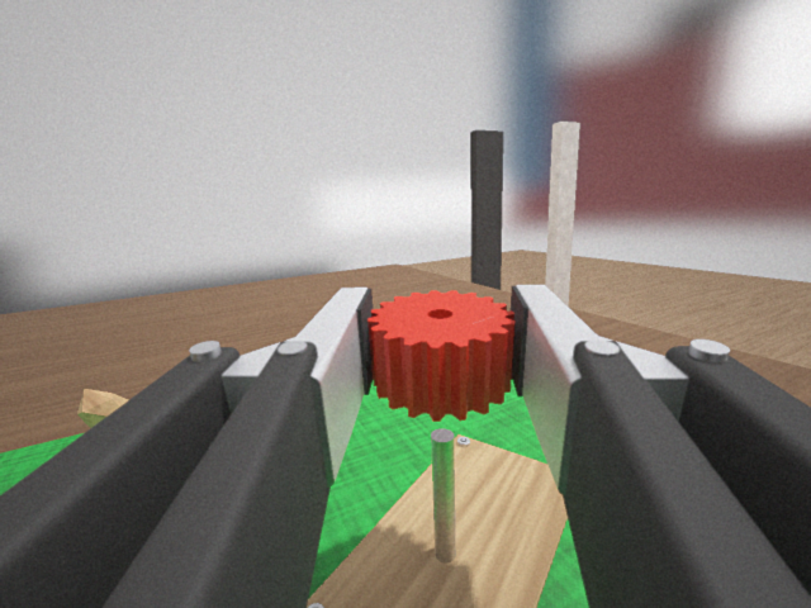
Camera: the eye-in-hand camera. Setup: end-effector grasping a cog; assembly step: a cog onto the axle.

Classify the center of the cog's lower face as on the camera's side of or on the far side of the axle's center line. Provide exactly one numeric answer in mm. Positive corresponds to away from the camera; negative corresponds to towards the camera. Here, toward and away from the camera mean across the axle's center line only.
1.7
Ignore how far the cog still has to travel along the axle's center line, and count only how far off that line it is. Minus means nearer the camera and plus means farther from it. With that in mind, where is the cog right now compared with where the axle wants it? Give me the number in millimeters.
+1.7 mm
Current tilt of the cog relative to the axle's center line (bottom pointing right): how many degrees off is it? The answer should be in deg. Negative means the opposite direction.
-0.5
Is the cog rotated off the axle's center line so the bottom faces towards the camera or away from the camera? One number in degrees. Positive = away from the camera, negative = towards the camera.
6.0
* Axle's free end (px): [442, 435]
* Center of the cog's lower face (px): [441, 378]
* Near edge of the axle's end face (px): [442, 442]
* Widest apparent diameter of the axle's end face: 23 px
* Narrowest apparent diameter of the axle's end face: 13 px
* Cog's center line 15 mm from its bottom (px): [440, 326]
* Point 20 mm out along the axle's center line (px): [440, 367]
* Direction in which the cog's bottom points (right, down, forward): [0.05, 0.94, 0.35]
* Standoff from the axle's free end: 16.1 mm
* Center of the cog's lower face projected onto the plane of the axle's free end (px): [442, 431]
